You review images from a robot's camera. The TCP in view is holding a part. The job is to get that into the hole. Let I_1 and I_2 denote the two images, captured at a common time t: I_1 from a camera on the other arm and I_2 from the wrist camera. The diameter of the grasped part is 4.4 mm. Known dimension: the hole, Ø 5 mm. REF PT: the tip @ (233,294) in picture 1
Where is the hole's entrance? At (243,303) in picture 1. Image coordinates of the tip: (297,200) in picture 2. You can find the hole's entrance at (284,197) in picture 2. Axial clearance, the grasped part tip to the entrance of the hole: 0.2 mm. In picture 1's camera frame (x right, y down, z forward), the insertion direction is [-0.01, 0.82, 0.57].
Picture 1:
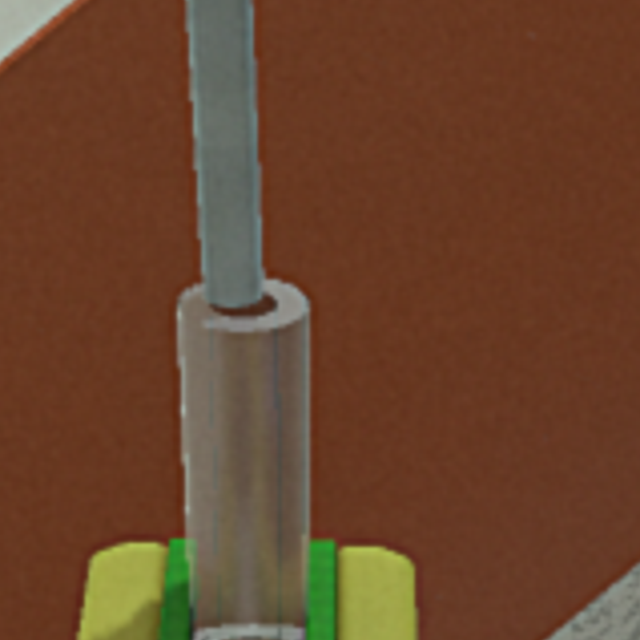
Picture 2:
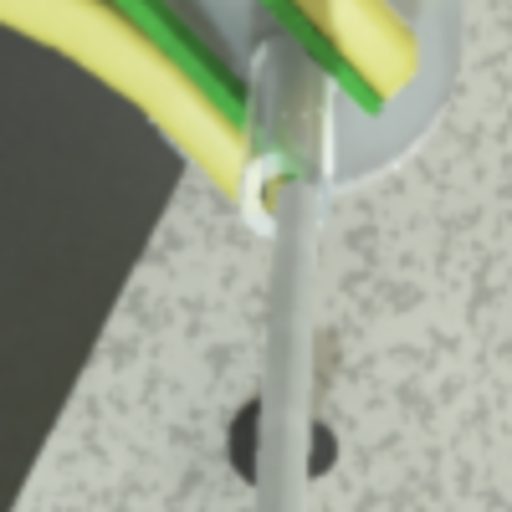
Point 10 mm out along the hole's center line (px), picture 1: (240,168)
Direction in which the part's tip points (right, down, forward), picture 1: [0.01, 0.81, 0.59]
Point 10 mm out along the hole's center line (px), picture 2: (281,241)
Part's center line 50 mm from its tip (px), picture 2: (283,438)
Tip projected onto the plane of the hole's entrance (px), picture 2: (297,199)
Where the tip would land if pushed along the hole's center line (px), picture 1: (233,296)

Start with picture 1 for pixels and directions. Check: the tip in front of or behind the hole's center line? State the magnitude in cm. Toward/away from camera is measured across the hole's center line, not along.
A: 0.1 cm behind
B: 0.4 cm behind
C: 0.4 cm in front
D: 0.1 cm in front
A

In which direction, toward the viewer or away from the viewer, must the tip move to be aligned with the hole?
Toward

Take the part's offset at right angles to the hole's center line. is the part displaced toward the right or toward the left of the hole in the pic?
toward the left

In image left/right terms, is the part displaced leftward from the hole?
Yes
